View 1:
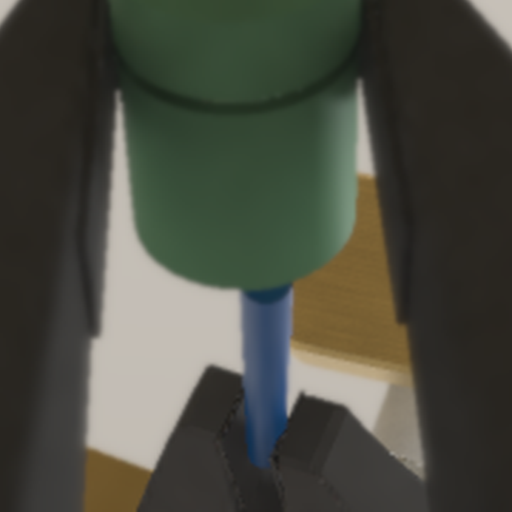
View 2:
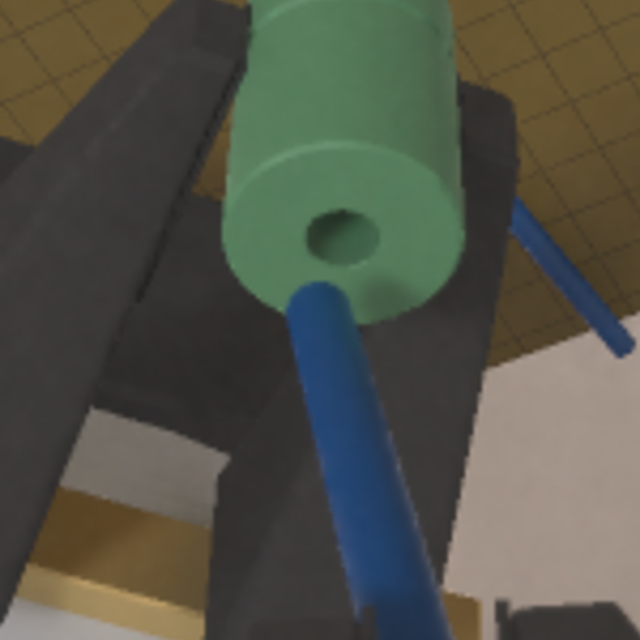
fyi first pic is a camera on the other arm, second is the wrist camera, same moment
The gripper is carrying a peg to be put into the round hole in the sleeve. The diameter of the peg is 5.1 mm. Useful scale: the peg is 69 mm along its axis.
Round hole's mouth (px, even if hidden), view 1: x=244, y=213
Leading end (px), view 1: x=265, y=280
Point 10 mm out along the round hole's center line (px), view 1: x=247, y=283
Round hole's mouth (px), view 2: x=342, y=239
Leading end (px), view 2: x=318, y=311
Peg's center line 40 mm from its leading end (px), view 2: x=387, y=567
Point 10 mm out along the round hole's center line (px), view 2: x=341, y=321
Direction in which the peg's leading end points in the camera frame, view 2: [-0.11, -0.17, 0.98]
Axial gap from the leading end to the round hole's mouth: 9.2 mm
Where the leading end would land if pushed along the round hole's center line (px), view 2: x=321, y=236
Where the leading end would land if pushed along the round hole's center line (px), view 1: x=264, y=214
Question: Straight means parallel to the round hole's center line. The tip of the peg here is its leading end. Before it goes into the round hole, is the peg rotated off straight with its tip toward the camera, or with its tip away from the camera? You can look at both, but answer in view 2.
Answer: It's rotated with its tip away from the camera.
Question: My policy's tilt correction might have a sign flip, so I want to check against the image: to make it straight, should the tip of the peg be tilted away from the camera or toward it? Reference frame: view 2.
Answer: The tip should be tilted toward the camera.
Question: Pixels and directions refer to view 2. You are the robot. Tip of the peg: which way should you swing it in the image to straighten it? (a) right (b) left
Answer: a
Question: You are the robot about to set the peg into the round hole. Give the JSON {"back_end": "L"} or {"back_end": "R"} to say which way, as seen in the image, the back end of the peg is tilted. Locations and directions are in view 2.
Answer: {"back_end": "R"}
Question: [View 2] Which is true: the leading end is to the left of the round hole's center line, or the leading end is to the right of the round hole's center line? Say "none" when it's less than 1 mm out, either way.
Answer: Left
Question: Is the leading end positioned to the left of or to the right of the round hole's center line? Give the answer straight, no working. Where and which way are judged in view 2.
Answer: Left
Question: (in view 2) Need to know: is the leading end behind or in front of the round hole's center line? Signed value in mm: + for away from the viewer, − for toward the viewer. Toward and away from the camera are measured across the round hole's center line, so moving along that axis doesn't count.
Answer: -0.3
